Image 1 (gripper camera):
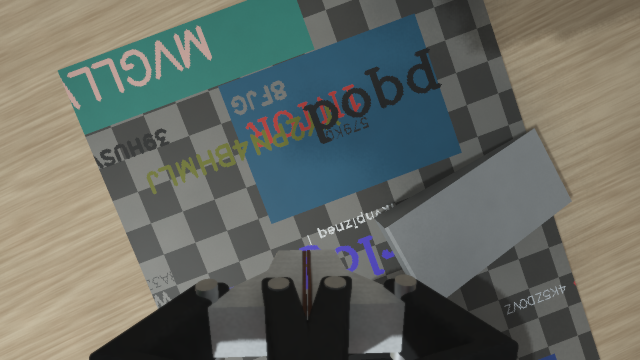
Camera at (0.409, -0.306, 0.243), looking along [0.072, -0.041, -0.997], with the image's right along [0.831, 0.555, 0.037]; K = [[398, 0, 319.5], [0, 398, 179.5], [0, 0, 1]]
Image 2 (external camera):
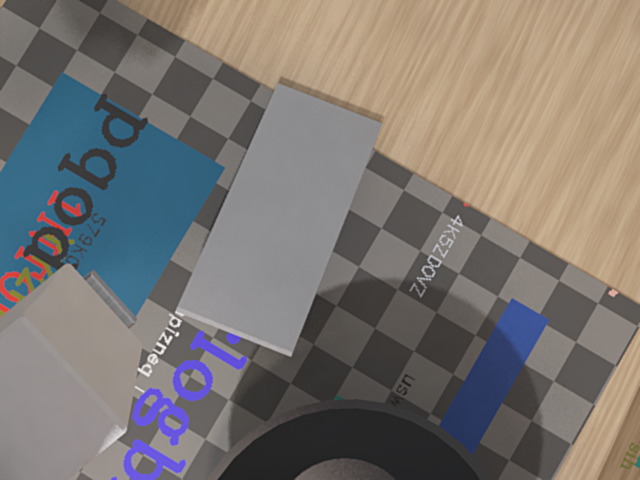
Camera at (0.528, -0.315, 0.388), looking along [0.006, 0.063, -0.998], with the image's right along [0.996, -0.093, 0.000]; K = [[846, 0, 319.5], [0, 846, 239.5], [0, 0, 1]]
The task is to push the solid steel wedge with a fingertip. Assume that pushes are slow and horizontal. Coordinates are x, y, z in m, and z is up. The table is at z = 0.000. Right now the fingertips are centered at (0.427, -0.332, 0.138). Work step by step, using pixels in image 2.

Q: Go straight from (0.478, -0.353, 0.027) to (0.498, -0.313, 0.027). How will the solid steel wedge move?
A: Center of mass: (271, 246)
Path: (209, 393) to (248, 295)
The line of the push goes through the center of mass.
That leaves almost no lever to turn it.
Answer: It slides along with almost no turn.
